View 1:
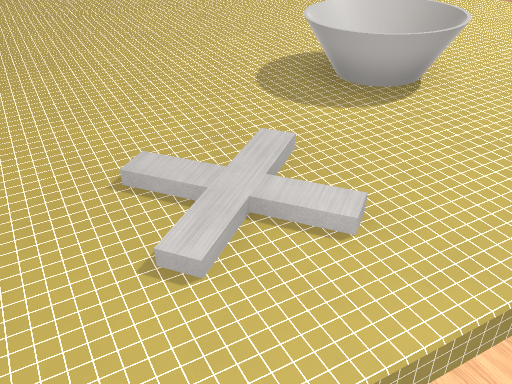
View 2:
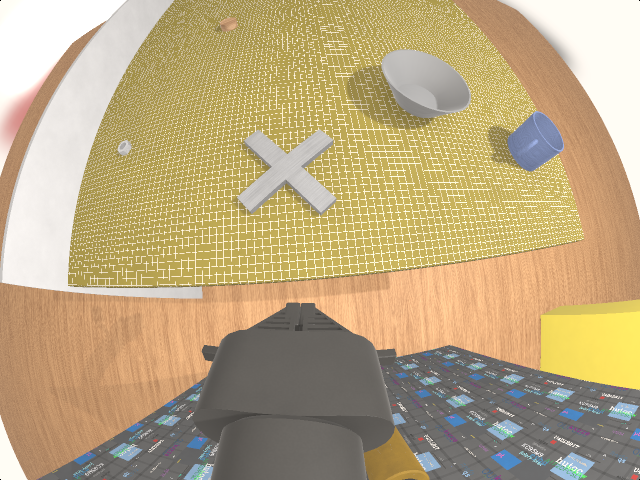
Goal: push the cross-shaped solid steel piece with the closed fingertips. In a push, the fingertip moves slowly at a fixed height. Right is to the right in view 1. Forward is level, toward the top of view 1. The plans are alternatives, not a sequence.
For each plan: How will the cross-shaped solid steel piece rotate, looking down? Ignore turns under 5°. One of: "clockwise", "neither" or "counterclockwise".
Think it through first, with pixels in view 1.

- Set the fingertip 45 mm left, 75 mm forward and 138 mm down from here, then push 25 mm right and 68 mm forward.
Center of mass: (237, 188)
Path: (340, 266) to (364, 194)
Looking along the push, its line passes 81 mm right of the center of mass.
Pushing on the right turns it counterclockwise.
Answer: counterclockwise

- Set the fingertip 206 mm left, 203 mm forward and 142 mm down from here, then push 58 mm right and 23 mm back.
Center of mass: (237, 188)
Path: (101, 160) to (172, 174)
Looking along the push, its line passes 4 mm left of the center of mass.
That leaves almost no lever to turn it.
Answer: neither

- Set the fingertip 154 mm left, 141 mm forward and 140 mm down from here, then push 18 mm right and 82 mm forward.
Center of mass: (237, 188)
Path: (154, 202) to (196, 143)
Looking along the push, its line passes 48 mm left of the center of mass.
Pushing on the left turns it clockwise.
Answer: clockwise
